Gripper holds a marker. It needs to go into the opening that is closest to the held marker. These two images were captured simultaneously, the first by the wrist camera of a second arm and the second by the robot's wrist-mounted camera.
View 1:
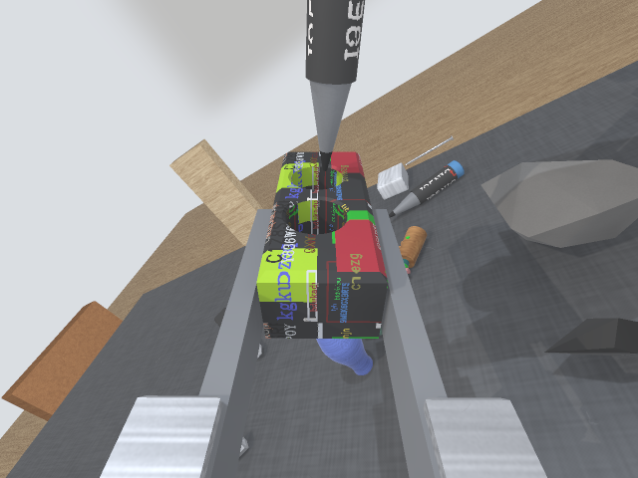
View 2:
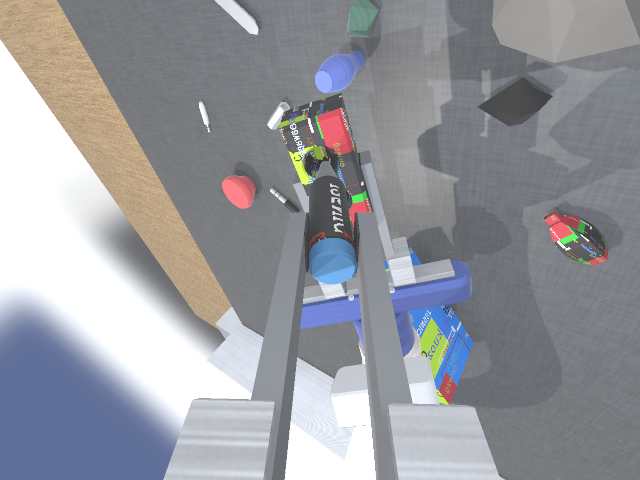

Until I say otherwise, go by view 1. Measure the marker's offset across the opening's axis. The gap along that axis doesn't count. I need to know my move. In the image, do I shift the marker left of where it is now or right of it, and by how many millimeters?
Left of it, 3 mm
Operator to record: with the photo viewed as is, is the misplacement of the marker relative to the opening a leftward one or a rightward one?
Rightward
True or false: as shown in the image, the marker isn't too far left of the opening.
True
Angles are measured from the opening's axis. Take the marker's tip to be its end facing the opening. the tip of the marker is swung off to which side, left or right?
left
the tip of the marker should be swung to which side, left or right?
right
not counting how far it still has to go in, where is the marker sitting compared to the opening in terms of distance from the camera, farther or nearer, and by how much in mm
farther, 4 mm
